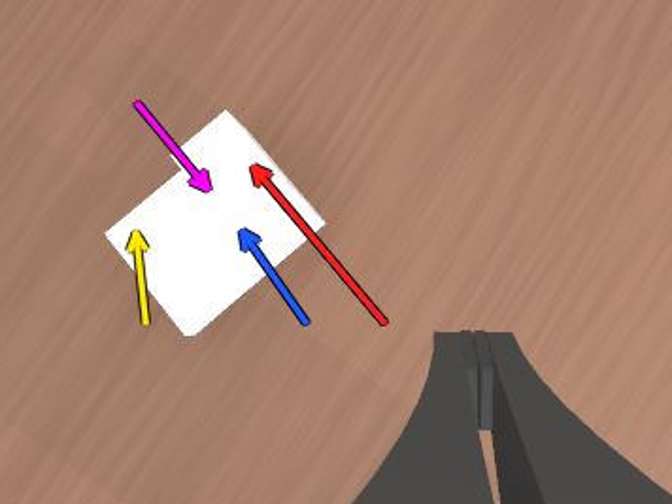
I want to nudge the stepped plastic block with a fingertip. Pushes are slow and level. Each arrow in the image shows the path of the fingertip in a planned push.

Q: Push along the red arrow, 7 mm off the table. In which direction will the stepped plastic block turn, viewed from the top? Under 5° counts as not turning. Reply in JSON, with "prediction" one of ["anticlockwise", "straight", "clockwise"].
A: {"prediction": "anticlockwise"}
